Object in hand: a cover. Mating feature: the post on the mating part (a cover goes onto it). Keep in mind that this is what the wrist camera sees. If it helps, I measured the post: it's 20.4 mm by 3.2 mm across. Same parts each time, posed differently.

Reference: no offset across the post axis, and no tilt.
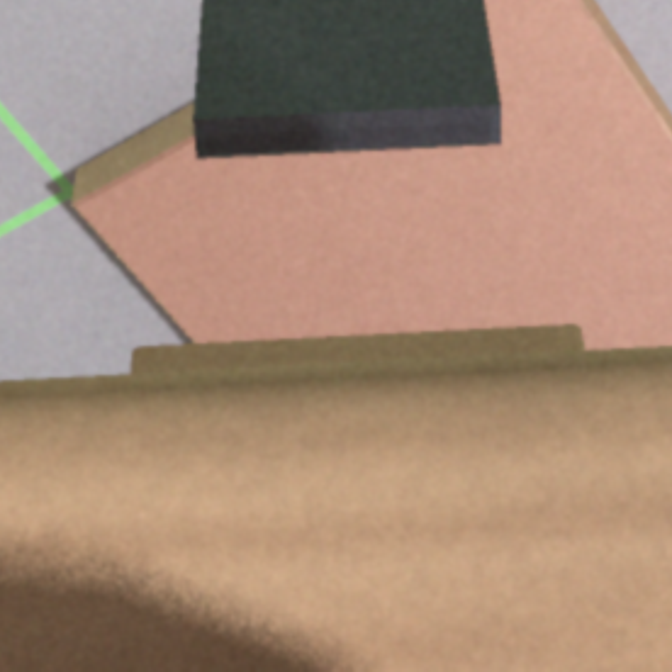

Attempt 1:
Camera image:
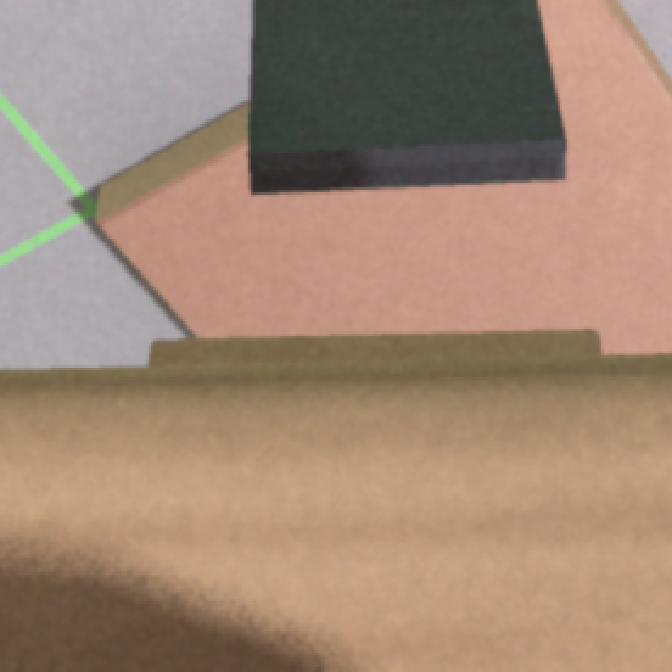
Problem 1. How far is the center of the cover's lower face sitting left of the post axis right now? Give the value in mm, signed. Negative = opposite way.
+2.8
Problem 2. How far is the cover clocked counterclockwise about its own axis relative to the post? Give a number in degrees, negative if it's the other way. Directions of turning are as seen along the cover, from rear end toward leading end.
0
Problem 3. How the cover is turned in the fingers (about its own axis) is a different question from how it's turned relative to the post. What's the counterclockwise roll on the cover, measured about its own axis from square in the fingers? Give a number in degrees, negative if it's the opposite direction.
0
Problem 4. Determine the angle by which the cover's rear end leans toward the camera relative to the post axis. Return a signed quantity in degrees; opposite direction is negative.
0
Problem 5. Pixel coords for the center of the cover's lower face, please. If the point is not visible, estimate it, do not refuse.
[377, 383]
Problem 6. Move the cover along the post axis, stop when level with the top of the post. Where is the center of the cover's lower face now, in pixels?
[366, 182]
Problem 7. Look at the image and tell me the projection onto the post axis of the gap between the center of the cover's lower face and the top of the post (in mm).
19.4

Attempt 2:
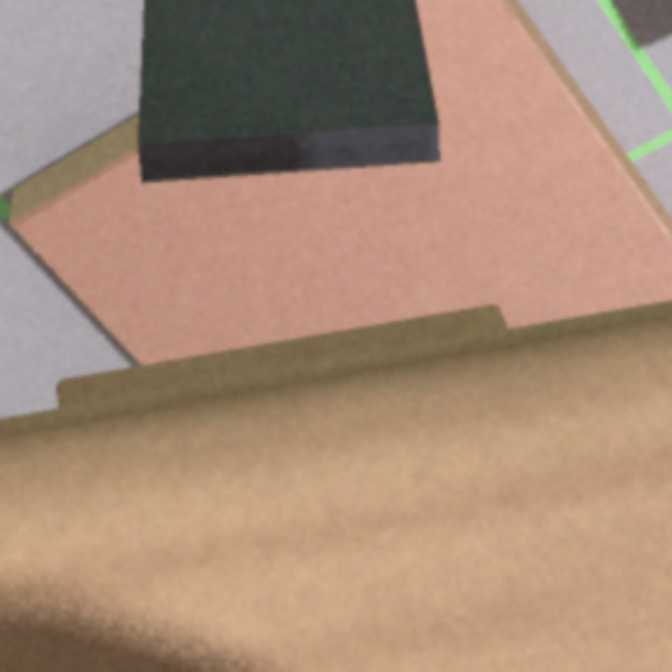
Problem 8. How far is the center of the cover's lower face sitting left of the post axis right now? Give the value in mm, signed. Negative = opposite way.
+1.3
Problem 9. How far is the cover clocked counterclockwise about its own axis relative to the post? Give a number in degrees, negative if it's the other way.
0
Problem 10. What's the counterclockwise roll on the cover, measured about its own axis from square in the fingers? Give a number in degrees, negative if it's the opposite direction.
0
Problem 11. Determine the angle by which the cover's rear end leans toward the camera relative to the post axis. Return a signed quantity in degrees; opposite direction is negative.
0
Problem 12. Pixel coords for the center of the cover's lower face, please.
[285, 390]
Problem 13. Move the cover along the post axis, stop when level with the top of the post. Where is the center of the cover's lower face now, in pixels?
[269, 126]
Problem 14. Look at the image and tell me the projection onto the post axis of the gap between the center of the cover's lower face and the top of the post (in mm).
26.7

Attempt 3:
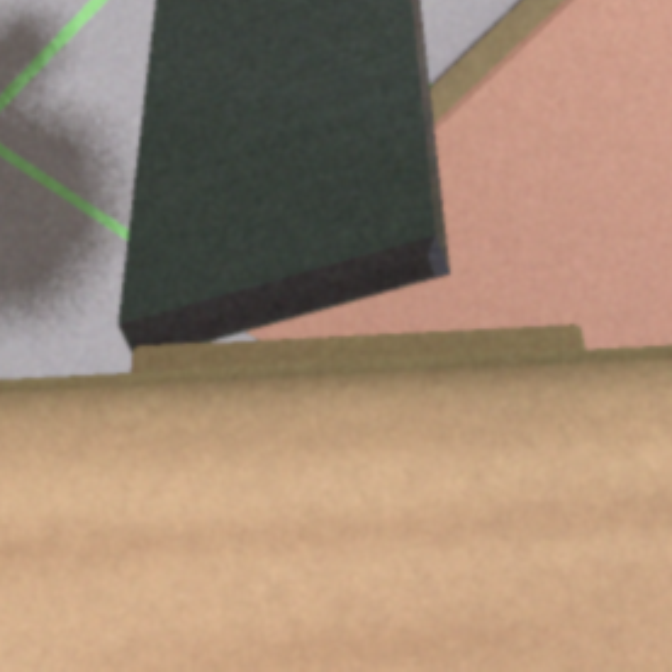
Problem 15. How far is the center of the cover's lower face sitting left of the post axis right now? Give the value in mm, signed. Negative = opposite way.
-4.3
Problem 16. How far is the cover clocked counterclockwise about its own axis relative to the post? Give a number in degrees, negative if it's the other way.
-16
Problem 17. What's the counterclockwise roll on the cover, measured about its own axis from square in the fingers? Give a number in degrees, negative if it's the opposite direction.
0
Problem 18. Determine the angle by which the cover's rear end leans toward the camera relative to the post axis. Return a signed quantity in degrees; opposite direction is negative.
0
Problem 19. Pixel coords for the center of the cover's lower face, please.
[360, 384]
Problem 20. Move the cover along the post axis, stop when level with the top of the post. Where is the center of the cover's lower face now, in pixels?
[354, 266]
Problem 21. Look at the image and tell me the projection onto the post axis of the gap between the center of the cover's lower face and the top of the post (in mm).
10.8

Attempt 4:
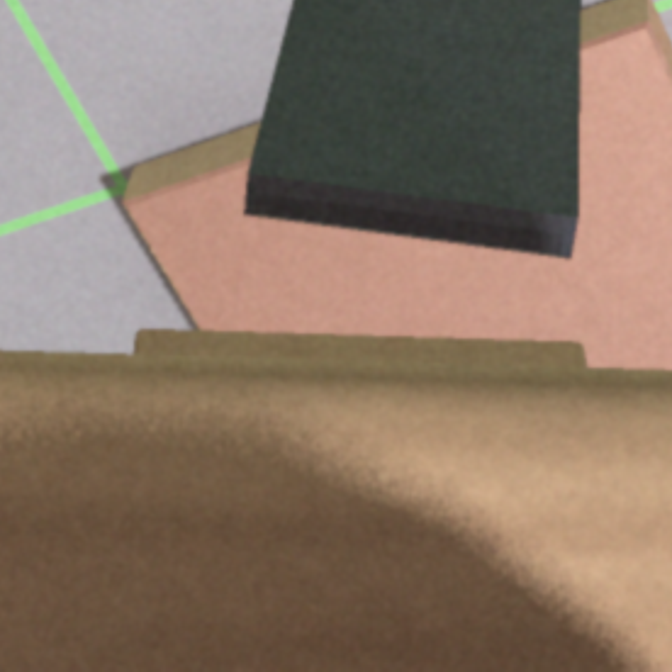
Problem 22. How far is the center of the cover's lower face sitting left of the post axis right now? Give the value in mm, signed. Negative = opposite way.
+1.6
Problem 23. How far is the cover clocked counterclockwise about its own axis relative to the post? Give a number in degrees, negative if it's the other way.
+2
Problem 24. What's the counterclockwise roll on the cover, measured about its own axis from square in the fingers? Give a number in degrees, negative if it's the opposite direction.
-6
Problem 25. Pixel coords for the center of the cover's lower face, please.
[357, 384]
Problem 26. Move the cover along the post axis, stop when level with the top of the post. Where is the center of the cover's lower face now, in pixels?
[379, 242]
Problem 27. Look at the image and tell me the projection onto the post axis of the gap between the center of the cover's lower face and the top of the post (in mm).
13.4

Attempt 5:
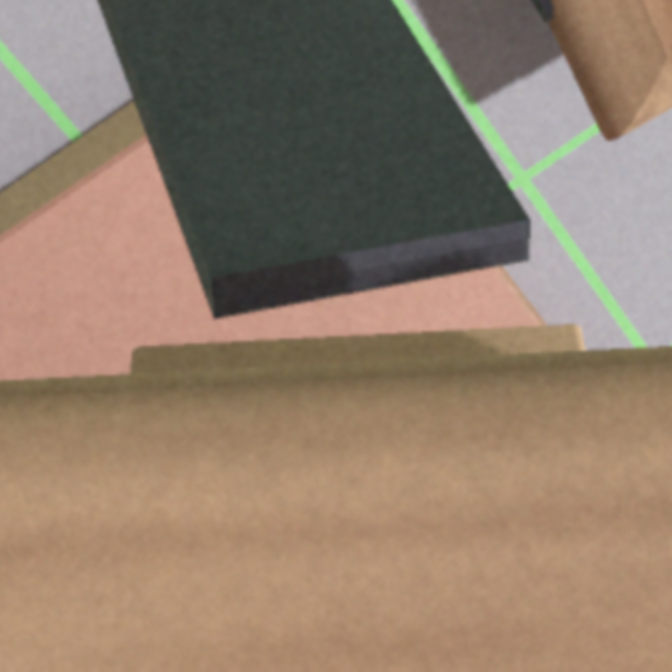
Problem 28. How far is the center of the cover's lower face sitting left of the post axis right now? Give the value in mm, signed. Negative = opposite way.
+3.6
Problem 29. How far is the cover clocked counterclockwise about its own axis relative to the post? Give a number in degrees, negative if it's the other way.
+2
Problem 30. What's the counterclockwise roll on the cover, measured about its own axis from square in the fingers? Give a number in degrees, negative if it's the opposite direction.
0
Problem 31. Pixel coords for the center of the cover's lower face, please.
[359, 384]
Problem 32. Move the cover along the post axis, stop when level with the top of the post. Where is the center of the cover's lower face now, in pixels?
[306, 265]
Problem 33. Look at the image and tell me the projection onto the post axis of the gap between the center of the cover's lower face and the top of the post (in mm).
11.5

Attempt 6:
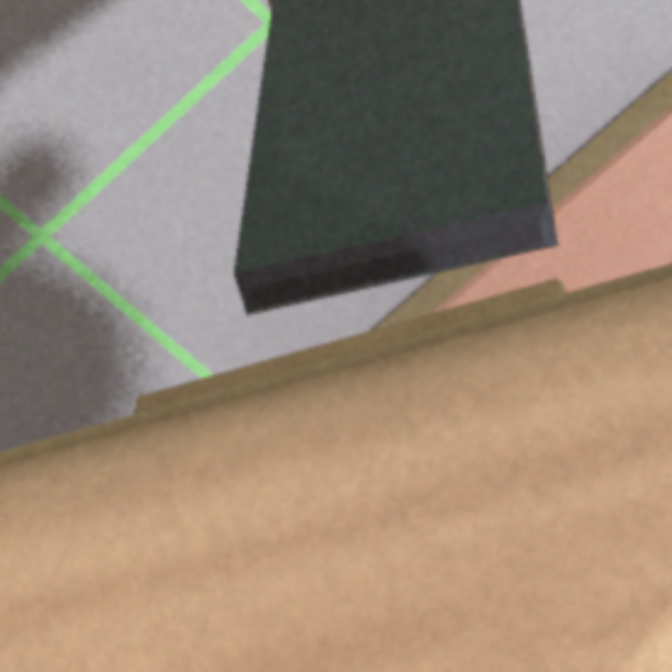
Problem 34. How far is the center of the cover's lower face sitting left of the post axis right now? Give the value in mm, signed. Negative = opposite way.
+1.7
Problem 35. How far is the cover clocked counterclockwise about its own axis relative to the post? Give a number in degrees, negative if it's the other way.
+4
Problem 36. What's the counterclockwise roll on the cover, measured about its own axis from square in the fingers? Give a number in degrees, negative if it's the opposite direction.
+16
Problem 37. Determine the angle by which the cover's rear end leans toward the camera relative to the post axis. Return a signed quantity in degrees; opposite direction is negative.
-8
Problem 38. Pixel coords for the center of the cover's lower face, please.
[365, 383]
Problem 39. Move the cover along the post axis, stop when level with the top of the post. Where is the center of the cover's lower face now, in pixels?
[368, 249]
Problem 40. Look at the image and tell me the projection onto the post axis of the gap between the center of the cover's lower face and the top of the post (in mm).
15.2
